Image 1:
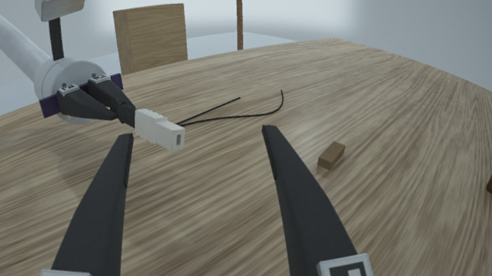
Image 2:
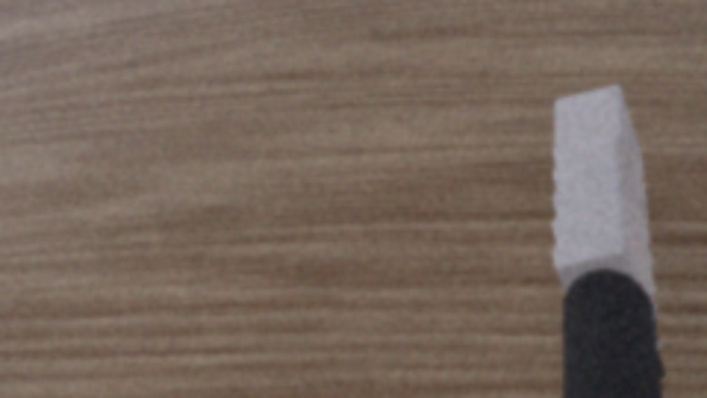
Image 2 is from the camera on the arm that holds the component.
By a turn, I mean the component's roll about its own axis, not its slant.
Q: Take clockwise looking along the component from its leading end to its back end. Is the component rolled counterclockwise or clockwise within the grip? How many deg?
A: Clockwise, 12°
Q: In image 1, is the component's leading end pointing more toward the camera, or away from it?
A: Toward
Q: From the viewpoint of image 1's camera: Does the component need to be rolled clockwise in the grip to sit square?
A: No
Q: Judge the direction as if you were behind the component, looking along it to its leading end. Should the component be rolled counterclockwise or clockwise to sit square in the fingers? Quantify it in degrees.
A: Clockwise, 12°
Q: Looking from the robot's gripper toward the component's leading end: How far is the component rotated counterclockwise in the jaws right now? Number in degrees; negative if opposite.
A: 12
